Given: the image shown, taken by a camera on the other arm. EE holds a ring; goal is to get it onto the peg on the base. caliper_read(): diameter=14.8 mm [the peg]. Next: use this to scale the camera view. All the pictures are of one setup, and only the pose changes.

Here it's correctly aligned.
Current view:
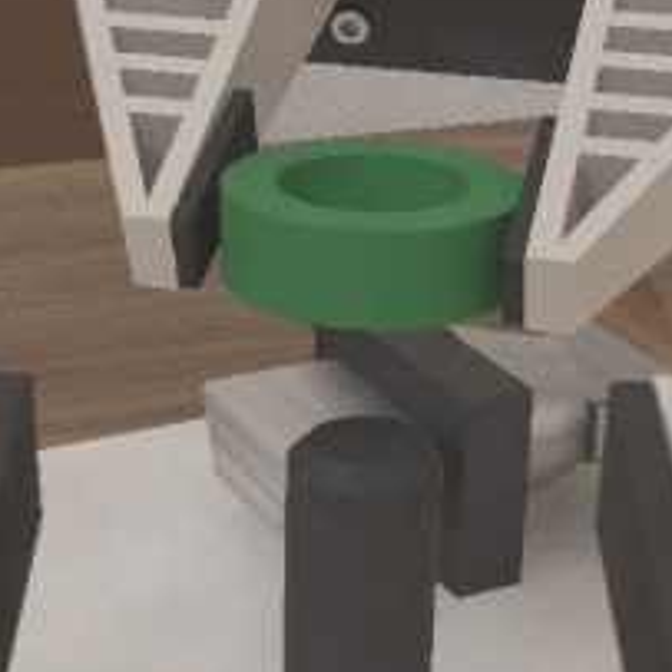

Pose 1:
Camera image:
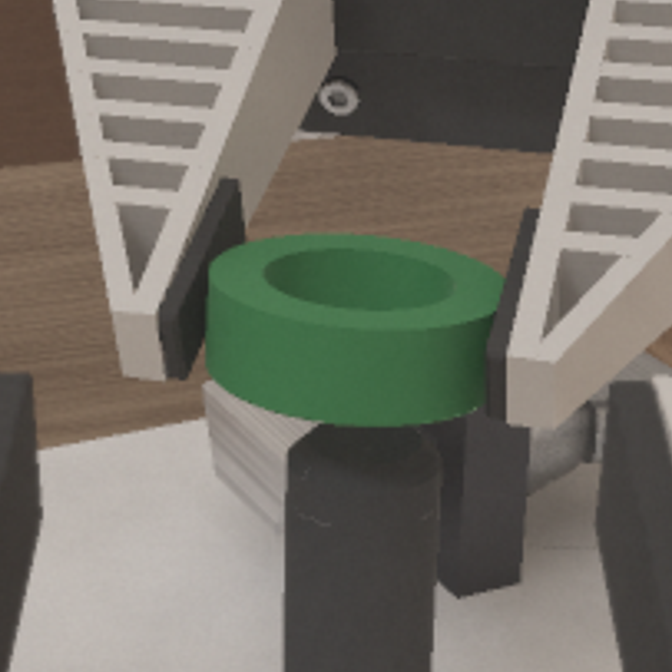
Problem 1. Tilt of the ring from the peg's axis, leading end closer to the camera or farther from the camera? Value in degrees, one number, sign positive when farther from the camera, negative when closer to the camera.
-2
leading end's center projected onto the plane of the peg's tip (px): [350, 443]

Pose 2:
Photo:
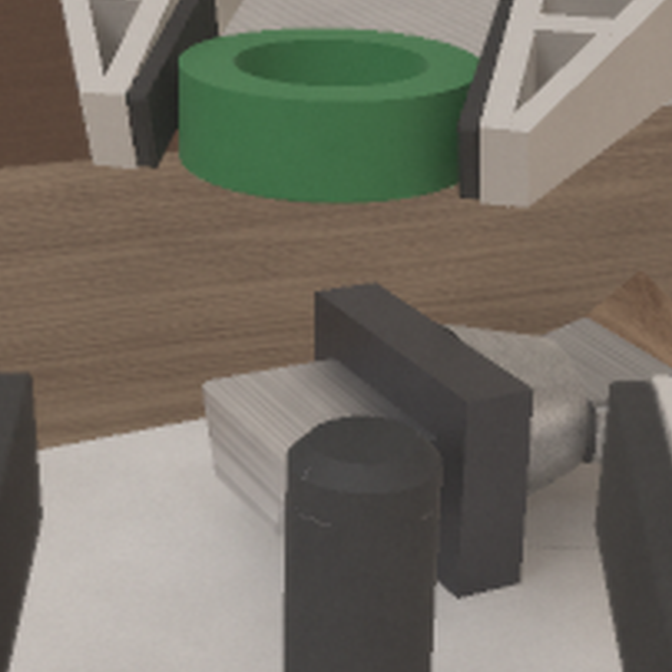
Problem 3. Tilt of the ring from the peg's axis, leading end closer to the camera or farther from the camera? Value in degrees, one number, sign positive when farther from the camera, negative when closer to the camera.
0
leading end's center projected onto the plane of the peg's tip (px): [322, 419]
